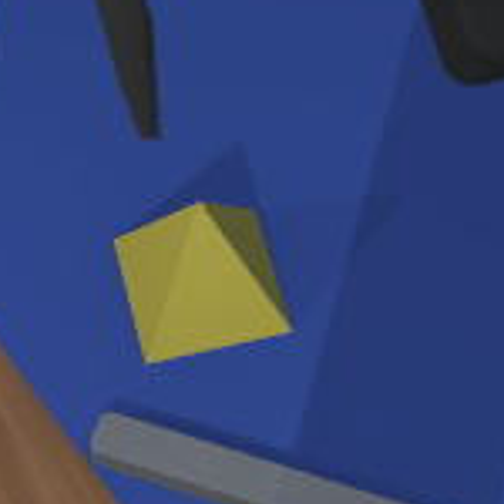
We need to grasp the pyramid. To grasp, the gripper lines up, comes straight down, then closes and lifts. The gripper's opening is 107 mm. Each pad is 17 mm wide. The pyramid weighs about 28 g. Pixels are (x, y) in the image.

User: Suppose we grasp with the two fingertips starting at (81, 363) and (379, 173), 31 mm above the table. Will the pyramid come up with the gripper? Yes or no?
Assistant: No
